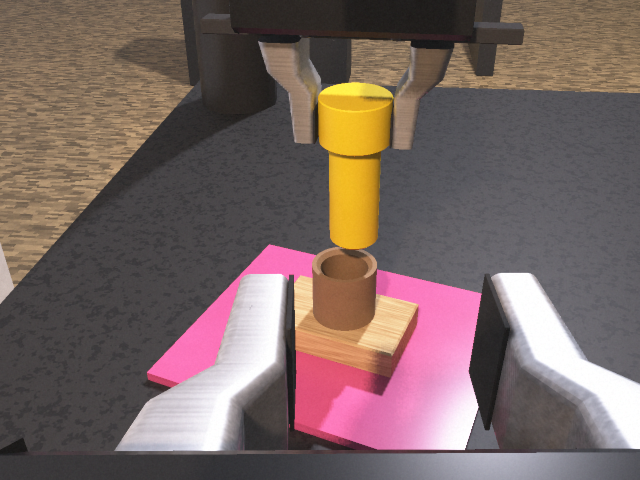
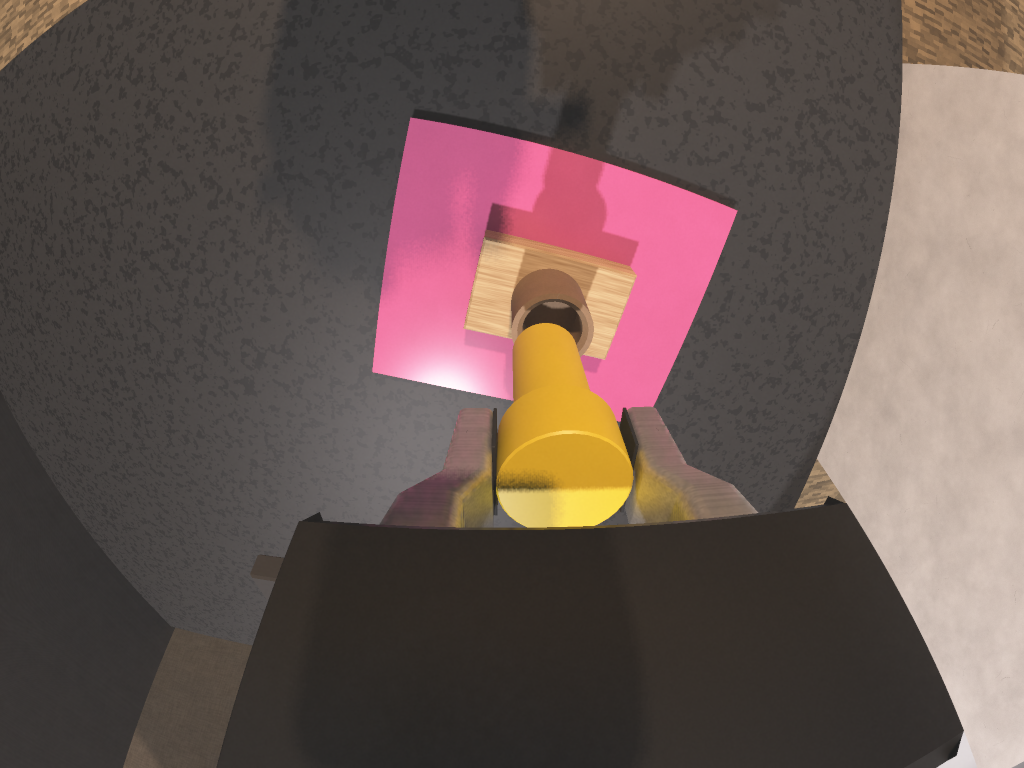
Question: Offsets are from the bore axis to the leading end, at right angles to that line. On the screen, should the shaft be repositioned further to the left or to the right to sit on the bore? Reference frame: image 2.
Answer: It should be repositioned further to the right.
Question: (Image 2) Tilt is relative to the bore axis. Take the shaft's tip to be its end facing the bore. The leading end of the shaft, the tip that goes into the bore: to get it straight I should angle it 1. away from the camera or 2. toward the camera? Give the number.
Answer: 2
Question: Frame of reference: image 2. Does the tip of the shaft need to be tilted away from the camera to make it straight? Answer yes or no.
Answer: no
